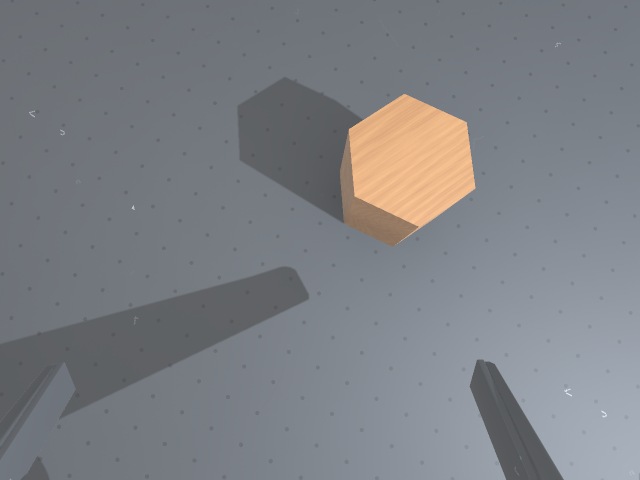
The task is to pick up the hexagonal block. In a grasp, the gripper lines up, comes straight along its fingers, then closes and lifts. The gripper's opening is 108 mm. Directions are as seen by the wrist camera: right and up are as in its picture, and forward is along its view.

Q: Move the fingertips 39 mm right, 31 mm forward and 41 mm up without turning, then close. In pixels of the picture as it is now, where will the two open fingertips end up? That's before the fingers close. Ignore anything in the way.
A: (240, 226) and (554, 226)

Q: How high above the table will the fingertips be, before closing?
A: 31 mm

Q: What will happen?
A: It slips out as the fingers close.

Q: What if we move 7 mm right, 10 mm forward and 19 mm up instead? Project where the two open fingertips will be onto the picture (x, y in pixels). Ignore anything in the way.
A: (114, 299) and (484, 298)

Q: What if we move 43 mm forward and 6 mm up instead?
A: (139, 320) and (431, 319)
